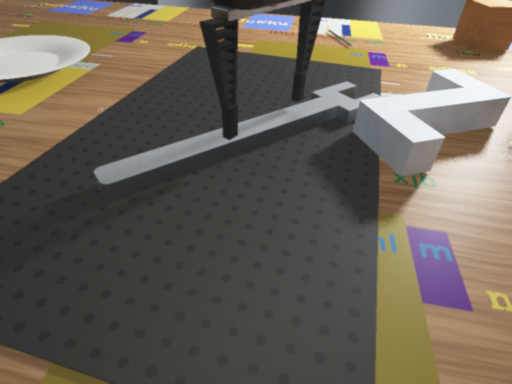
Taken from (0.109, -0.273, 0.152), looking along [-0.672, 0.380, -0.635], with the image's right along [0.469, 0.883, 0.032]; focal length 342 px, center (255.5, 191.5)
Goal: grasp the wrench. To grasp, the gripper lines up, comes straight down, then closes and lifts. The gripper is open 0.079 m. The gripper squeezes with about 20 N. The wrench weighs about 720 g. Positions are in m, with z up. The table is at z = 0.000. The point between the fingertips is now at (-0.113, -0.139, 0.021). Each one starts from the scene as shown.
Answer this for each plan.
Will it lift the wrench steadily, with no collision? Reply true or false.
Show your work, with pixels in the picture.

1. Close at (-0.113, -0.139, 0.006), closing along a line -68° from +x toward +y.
Open fingertips: (235, 150) and (292, 116)
Their height above the table: 0.006 m
Way in: a finger hits the wrench at (295, 109).
Answer: false

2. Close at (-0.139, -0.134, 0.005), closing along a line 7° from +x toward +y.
Open fingertips: (234, 103) and (284, 137)
Their height above the table: 0.005 m
Way in: clear.
The fingers overlap it by 0.009 m from their tips.
Width at the pads: 0.022 m
Once gripped, the pads press on it head-on.
Weight: about 720 g
Center of mass: (271, 126), 0.001 m horizontally from the middle of where it's gripped
The pads can hold that.
Answer: true

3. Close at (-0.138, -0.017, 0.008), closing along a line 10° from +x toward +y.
Open fingertips: (329, 82) and (389, 109)
Their height above the table: 0.008 m
Way in: clear.
The fingers overlap it by 0.005 m from their tips.
Width at the pads: 0.049 m
Once gripped, the pads press on it head-on.
Weight: about 720 g
Center of mass: (271, 126), 0.116 m horizontally from the middle of where it's gripped
That's more twist than the pads can resist.
Answer: false

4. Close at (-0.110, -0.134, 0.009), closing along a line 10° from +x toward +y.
Open fingertips: (246, 111) and (306, 148)
Their height above the table: 0.009 m
Way in: clear.
The fingers overlap it by 0.004 m from their tips.
Width at the pads: 0.022 m
Once gripped, the pads press on it head-on.
Weight: about 720 g
Center of mass: (271, 126), 0.004 m horizontally from the middle of where it's gripped
The pads can hold that.
Answer: true

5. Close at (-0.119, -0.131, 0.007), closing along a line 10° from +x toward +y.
Open fingertips: (243, 109) and (302, 145)
Their height above the table: 0.007 m
Way in: clear.
The fingers overlap it by 0.007 m from their tips.
Width at the pads: 0.022 m
Once gripped, the pads press on it head-on.
Weight: about 720 g
Center of mass: (271, 126), 0.001 m horizontally from the middle of where it's gripped
The pads can hold that.
Answer: true

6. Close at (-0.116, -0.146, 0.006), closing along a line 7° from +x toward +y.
Open fingertips: (232, 114) and (286, 153)
Their height above the table: 0.006 m
Way in: clear.
The fingers overlap it by 0.008 m from their tips.
Width at the pads: 0.022 m
Once gripped, the pads press on it head-on.
Weight: about 720 g
Center of mass: (271, 126), 0.016 m horizontally from the middle of where it's gripped
The pads can hold that.
Answer: true
